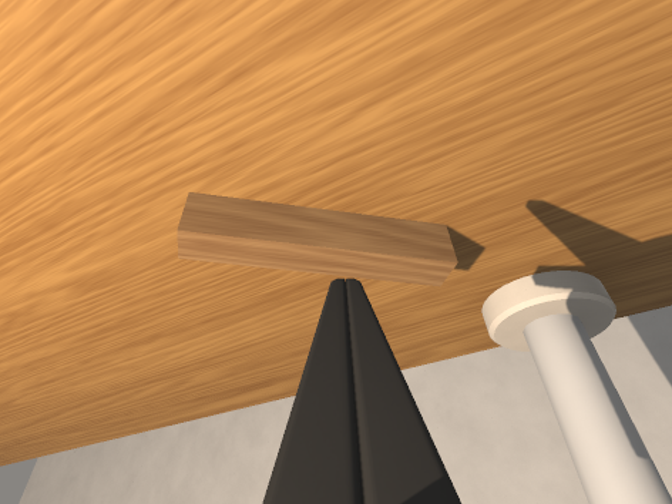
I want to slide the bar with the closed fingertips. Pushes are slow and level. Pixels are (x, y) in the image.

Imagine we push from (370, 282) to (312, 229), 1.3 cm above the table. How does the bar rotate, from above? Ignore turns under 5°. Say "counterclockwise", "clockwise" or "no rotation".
counterclockwise
